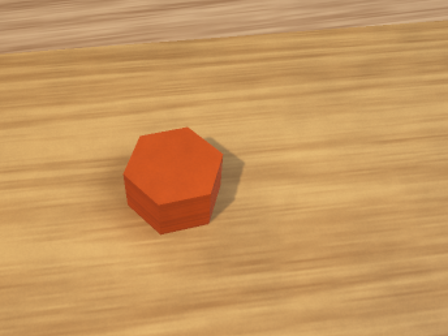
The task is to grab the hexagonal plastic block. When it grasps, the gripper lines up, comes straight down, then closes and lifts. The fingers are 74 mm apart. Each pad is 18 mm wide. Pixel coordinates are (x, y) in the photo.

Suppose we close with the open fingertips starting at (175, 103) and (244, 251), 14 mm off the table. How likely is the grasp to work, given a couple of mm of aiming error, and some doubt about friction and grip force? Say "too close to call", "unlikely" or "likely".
likely
